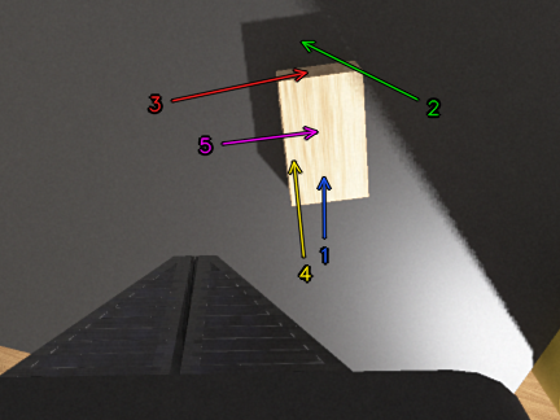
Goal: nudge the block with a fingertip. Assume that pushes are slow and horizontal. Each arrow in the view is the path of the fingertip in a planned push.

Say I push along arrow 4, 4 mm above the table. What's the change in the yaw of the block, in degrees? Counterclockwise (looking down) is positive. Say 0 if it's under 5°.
-13
